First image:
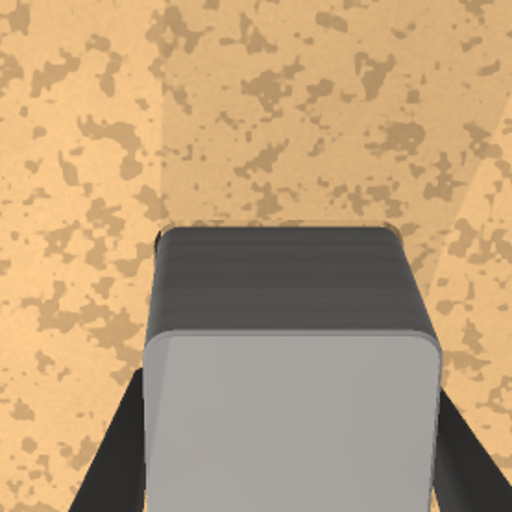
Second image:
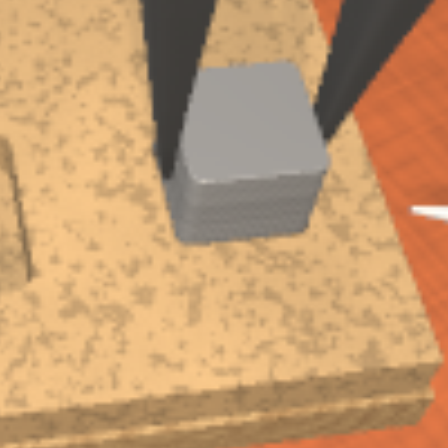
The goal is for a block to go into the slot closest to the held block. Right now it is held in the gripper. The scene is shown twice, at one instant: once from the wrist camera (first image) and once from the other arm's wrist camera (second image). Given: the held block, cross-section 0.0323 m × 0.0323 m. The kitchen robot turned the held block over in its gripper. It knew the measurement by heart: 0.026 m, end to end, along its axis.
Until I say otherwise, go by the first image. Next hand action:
It's lined up and straight, so slide it straight in.

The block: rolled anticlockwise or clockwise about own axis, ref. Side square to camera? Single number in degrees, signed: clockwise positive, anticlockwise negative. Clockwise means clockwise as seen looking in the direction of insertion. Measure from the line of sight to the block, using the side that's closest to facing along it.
6
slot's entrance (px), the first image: x=277, y=330
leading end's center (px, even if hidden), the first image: x=277, y=332
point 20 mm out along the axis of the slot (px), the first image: x=287, y=424
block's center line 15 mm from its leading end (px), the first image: x=284, y=400
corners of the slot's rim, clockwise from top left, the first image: x=153, y=220, x=405, y=219, x=391, y=432, x=158, y=432
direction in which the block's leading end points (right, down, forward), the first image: [0.00, -0.31, 0.95]
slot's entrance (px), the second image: x=228, y=184
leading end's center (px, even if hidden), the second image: x=228, y=185
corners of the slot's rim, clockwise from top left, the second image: x=148, y=137, x=277, y=124, x=312, y=234, x=176, y=249
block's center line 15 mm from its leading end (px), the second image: x=238, y=147
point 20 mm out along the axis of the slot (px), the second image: x=242, y=134
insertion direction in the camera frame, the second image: [-0.04, 0.56, 0.83]
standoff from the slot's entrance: 0 mm
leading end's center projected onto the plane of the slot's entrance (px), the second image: x=228, y=185
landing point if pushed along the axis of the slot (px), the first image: x=277, y=331
